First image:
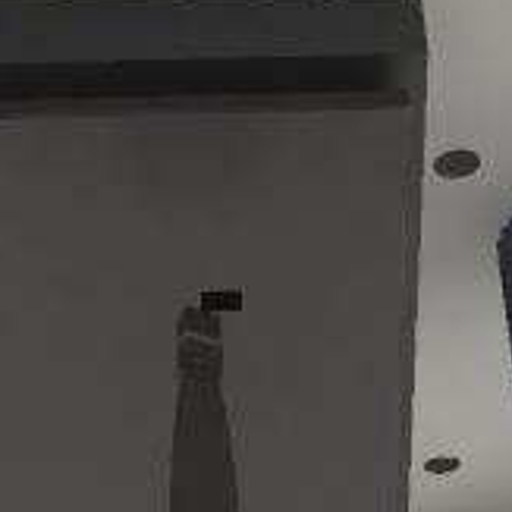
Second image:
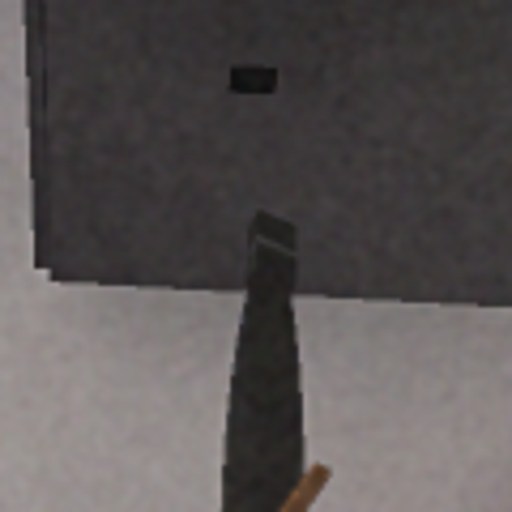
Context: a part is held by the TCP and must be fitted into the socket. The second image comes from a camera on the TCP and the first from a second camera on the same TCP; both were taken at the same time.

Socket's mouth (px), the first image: (221, 301)
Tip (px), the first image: (198, 318)
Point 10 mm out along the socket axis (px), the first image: (224, 350)
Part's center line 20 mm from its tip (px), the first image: (202, 433)
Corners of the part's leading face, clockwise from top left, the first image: (184, 304), (220, 316), (212, 332), (176, 320)
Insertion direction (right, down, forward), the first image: [-0.06, -0.50, 0.86]
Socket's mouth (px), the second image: (253, 80)
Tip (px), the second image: (272, 226)
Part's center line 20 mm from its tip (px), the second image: (268, 347)
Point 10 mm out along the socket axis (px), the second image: (250, 126)
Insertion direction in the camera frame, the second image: [0.06, -0.68, 0.73]
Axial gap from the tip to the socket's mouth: 14.9 mm
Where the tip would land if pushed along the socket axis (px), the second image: (275, 152)
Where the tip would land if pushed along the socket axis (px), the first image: (196, 245)

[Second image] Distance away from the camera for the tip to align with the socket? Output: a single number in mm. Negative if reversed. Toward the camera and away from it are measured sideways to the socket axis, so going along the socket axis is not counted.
-7.2

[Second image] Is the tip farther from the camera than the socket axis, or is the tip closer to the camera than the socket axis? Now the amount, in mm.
7.2 mm farther

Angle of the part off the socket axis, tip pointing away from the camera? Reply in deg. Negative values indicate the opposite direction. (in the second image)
-0.3

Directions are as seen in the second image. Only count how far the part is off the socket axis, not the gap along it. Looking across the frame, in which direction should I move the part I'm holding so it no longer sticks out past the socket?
To the left.

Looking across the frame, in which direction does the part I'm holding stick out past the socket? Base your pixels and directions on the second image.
To the right.

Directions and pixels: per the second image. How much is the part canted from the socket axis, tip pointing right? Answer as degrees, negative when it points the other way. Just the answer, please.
-0.1

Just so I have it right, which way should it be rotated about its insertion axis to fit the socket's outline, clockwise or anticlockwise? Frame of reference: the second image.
Anticlockwise

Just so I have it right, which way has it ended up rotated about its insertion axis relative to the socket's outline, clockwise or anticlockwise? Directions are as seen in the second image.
Clockwise
